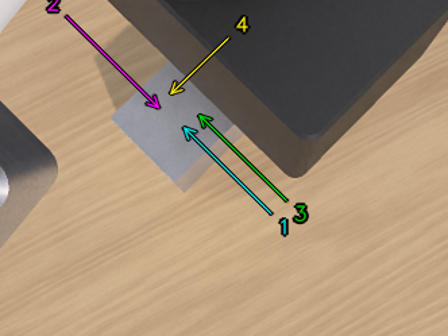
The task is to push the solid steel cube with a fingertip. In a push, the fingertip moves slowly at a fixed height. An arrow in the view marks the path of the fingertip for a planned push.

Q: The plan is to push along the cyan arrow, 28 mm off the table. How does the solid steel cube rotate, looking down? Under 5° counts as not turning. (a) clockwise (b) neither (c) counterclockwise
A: b
